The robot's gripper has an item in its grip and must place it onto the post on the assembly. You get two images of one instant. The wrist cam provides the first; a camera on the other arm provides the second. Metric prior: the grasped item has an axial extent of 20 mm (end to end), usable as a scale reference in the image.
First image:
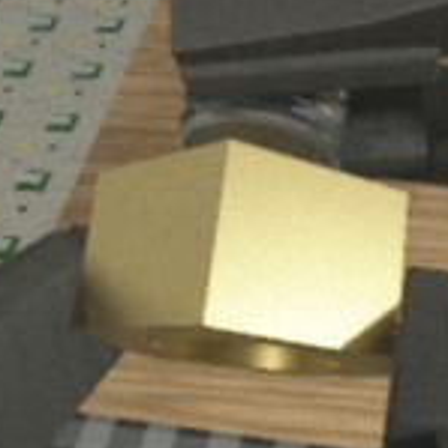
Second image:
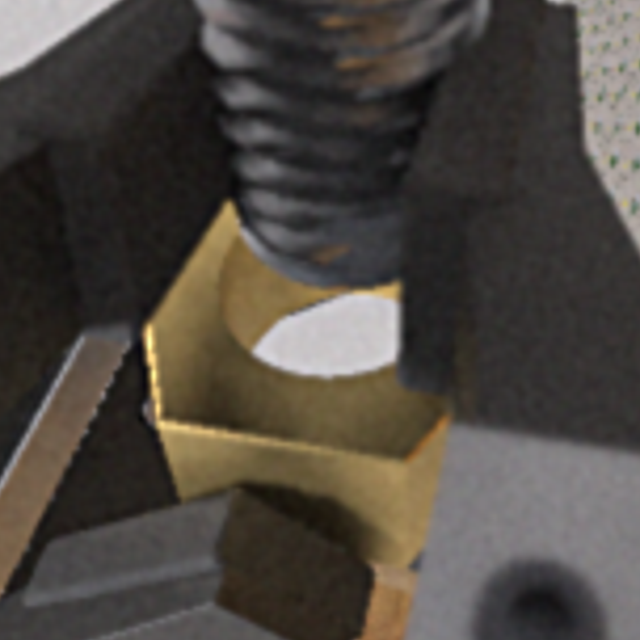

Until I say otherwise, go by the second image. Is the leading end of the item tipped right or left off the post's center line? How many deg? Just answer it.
Right, 0.5°
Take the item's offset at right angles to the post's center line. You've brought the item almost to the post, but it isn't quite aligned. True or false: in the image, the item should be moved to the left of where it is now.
False
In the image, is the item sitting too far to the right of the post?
No
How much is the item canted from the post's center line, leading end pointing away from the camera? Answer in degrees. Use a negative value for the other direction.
1.2
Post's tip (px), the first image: x=259, y=160
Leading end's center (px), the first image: x=266, y=213
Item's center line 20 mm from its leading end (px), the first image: x=249, y=353
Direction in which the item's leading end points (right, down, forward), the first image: [0.10, -0.98, 0.17]
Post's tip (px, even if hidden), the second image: x=357, y=199
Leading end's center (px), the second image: x=341, y=269
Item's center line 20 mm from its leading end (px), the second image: x=348, y=379
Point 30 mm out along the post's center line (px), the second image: x=366, y=366
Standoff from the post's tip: 8 mm
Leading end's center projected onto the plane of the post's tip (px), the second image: x=336, y=216
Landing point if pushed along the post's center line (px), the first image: x=274, y=157
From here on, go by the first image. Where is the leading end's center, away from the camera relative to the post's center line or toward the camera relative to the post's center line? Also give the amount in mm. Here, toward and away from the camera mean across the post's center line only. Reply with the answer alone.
Toward, 2 mm
